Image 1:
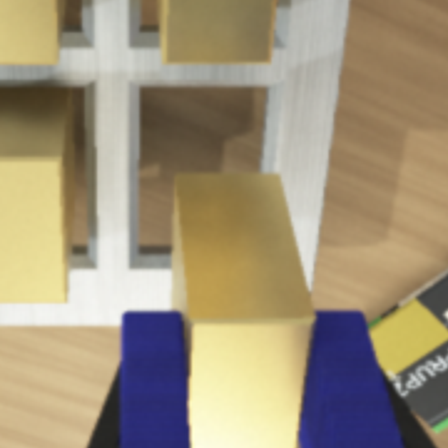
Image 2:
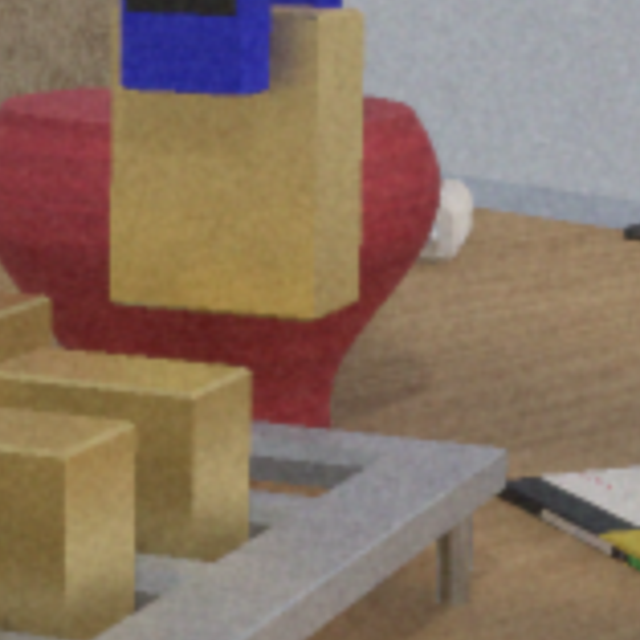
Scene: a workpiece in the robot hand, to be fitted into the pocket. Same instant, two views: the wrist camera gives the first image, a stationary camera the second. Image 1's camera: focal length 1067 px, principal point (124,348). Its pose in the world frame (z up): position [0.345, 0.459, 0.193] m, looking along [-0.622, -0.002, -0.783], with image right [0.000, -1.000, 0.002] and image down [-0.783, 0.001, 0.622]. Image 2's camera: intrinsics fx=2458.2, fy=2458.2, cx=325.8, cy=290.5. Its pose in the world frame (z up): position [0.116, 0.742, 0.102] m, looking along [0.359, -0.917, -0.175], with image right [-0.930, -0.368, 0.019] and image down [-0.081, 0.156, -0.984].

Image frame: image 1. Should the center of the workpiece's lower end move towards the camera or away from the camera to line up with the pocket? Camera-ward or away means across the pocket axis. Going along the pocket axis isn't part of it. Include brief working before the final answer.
Image 1: leading end at (221,248), pocket at (200,180)
Image 2: leading end at (235,303), pocket at (220,459)
Let g be the gap along the axis, d the offset away from image 1's camera, and s the offset to the right in image 1
s ≈ 2.2 mm
In image 1 it looks 11.6 mm out along the axis: 0.5 g + 0.87 d - 0.01 s = 11.6
In image 2 it looks 20.9 mm out along the axis: 0.97 g - 0.06 d + 0.23 s = 20.9
Solving: g = 21.1 mm, d = 1.2 mm
=> towards
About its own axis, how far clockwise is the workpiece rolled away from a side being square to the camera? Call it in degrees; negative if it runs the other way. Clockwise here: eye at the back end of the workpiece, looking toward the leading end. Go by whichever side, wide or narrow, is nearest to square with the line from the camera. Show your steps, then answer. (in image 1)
Across its leading end, its midline runs from (176,248) to (267,247)
Square to the camera, that would run from (176,255) to (267,240)
So it's rolled about 10° clockwise
=> +10
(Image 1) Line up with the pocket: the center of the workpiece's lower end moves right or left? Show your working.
Leading end at (221,248), pocket at (200,180)
Gap along the axis ≈ 21.1 mm
Pushed straight in, it lands at (213,185)
Its miss has a component of 12.0 px right
Scale that way ≈ 5.48 px/mm
Offset = 12.0 / 5.48 = 2.2 mm
=> left
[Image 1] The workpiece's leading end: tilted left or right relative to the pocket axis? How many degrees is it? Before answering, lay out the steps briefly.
Leading end at (221,248)
30 mm back along its center line: (238,360)
If it were straight, that would be at (236,360)
The difference has a component of 1.5 px right
At about 6.88 px/mm, that's 1.5 / 6.88 = 0.2 mm
Its back end leans asin(0.2 / 30) = 0° that way
=> 0 degrees
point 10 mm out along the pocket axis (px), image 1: (204,209)
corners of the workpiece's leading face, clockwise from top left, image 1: (178,174), (274,174), (260,314), (173,315)
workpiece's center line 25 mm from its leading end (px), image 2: (238,119)
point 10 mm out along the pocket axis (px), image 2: (221,387)
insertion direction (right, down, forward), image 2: [-0.02, 0.98, 0.17]
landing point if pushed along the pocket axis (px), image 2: (233,455)
